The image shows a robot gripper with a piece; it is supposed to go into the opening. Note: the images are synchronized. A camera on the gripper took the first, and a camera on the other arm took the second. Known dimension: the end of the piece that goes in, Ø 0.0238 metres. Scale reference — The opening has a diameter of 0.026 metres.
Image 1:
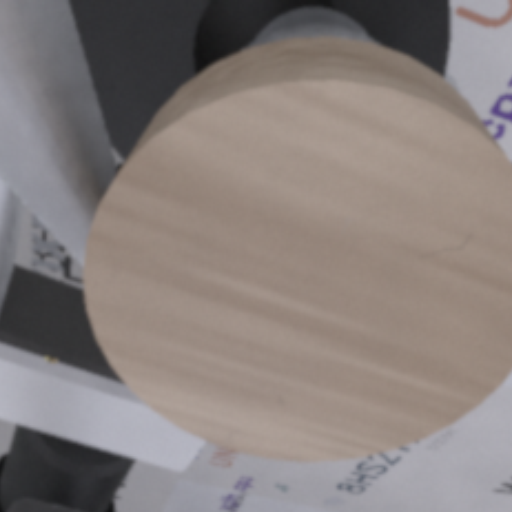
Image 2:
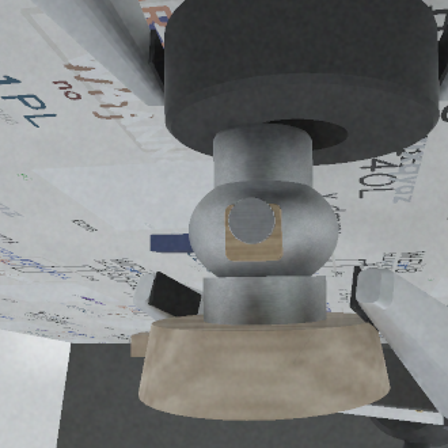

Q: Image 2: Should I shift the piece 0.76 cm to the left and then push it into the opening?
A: Not yet. That move goes the wrong way. Move the piece 0.76 cm to the right. Then slide it straight in.
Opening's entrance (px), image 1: [271, 62]
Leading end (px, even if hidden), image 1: [311, 83]
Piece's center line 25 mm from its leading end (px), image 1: [312, 167]
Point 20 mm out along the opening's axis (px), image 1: [268, 127]
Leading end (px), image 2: [263, 138]
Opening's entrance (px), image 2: [294, 137]
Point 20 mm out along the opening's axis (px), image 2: [295, 219]
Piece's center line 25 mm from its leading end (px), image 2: [264, 241]
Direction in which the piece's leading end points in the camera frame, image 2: [-0.02, -1.00, 0.03]
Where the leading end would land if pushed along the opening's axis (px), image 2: [263, 137]
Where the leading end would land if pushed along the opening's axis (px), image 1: [311, 82]
